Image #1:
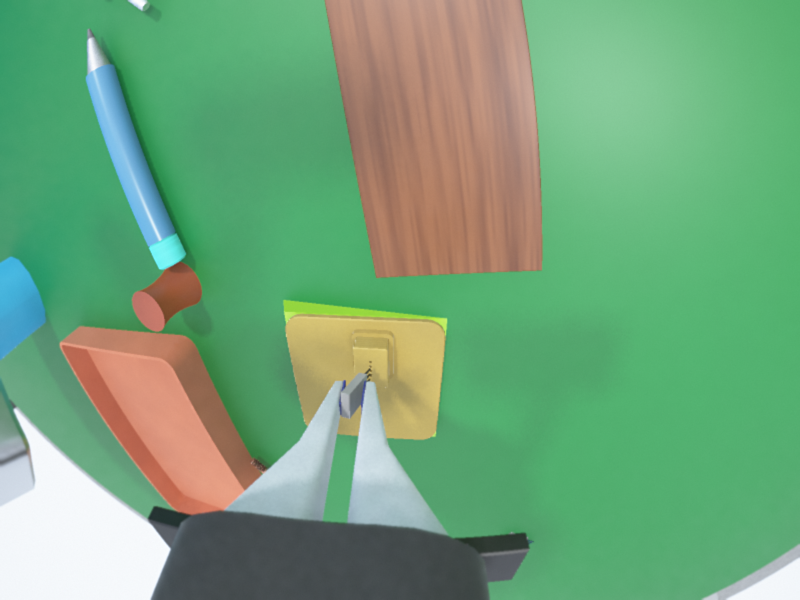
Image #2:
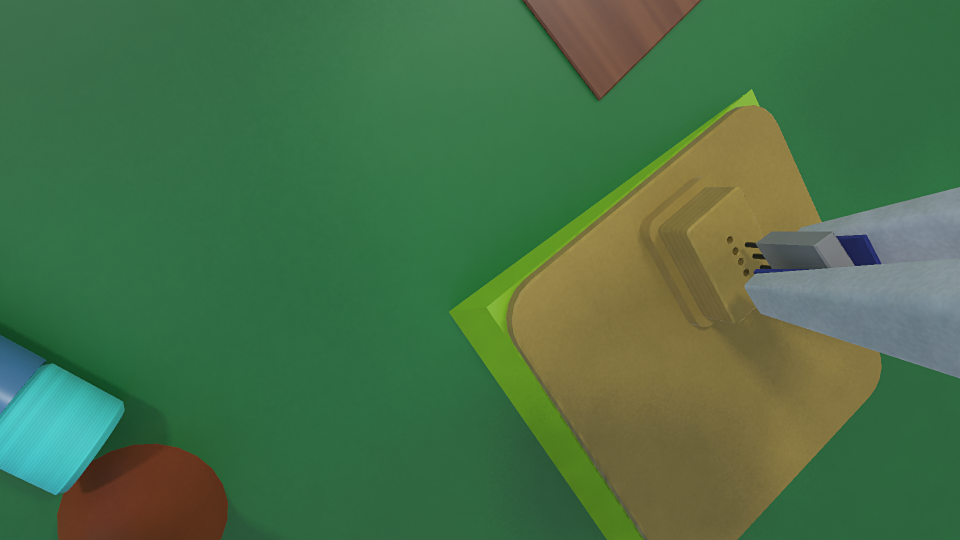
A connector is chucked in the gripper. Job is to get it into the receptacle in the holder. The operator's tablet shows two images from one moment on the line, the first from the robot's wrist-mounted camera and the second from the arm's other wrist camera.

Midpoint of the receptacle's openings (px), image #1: (370, 369)
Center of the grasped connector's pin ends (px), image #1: (369, 376)
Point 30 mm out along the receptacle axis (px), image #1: (361, 418)
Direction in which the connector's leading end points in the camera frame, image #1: [0.30, -0.28, 0.91]
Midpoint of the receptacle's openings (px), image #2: (738, 256)
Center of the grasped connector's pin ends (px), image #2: (758, 261)
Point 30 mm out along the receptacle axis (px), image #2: (889, 273)
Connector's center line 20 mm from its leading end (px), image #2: (821, 267)
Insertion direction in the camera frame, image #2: [-0.40, -0.10, 0.91]
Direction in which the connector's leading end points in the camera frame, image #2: [-0.08, -0.06, 0.99]
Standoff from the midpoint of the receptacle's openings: 0.0044 m
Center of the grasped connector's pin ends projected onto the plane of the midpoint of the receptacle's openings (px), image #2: (740, 259)
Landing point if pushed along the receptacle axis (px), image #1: (370, 370)
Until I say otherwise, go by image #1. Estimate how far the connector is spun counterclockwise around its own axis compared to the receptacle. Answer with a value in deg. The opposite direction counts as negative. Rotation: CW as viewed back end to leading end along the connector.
0
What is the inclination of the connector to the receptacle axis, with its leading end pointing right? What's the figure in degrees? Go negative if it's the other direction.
+16
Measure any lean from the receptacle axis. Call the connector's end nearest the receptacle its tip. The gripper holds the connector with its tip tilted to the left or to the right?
The tip is tilted to the right.
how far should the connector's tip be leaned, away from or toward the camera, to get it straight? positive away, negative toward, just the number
-11°
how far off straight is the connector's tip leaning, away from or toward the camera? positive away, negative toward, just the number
+11°
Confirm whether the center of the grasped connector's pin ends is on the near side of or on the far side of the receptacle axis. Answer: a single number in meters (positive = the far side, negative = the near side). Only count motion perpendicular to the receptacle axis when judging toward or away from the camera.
+0.0007
